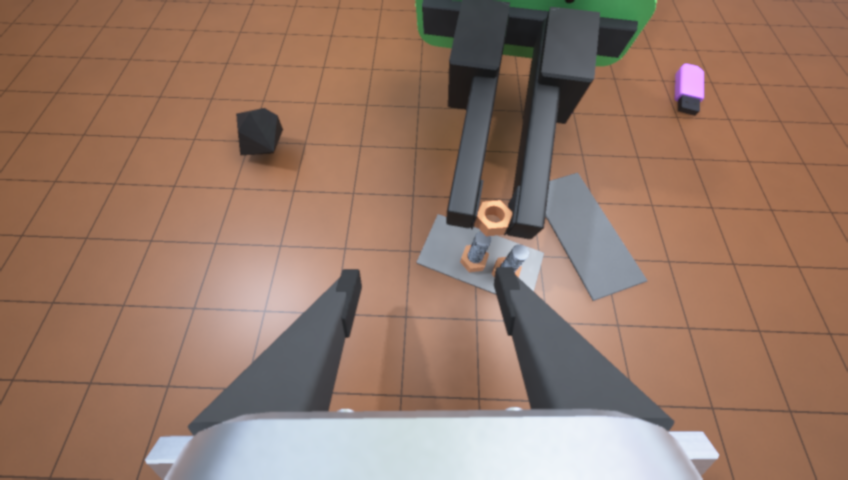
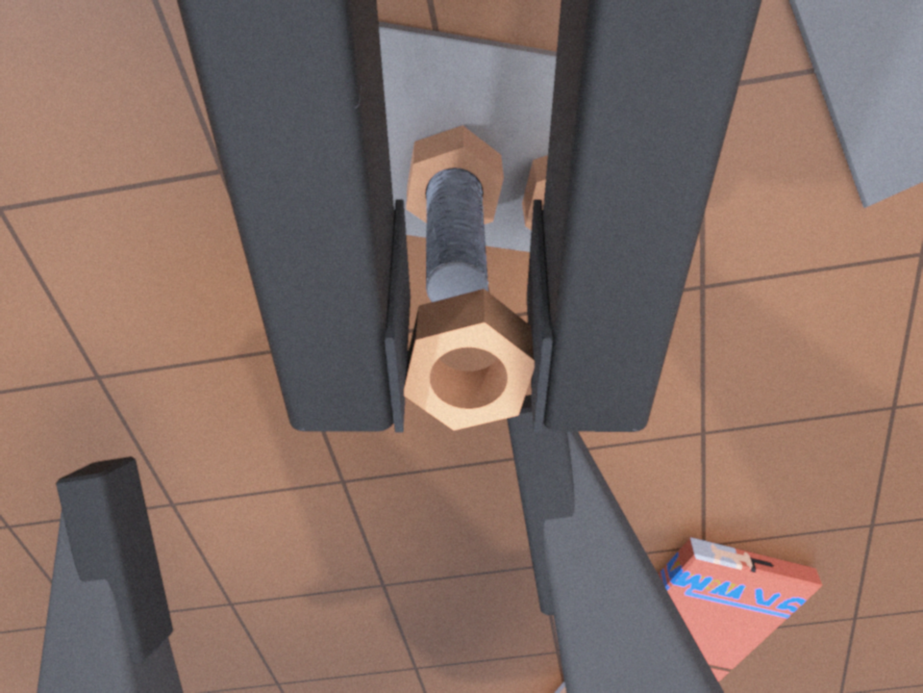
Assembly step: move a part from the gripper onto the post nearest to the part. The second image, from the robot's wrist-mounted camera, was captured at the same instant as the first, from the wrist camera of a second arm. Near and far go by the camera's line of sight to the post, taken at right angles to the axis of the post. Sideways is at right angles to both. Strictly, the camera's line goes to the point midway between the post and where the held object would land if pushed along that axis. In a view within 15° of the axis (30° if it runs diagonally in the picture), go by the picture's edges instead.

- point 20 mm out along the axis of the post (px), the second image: (460, 401)
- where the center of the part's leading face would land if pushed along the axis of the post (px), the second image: (465, 277)
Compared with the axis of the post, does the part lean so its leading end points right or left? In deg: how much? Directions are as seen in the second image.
right, 1 degree
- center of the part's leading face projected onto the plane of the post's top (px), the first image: (486, 235)
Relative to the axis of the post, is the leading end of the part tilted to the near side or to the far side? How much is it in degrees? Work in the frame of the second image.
far side, 5 degrees
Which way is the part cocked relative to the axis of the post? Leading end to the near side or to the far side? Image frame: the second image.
far side
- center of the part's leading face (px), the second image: (468, 341)
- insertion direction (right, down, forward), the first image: [-0.02, 0.42, 0.91]
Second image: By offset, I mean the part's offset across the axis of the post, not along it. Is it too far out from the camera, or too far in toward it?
Too far in toward the camera, 1.8 mm.
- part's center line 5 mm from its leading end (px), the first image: (493, 216)
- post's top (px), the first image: (483, 238)
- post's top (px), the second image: (457, 289)
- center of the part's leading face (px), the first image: (491, 222)
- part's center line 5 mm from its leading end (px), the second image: (468, 368)
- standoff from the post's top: 12.2 mm
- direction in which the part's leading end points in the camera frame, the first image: [-0.01, 0.49, 0.87]
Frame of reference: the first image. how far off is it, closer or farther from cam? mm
farther, 2.0 mm
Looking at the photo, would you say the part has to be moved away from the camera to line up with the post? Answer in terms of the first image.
No
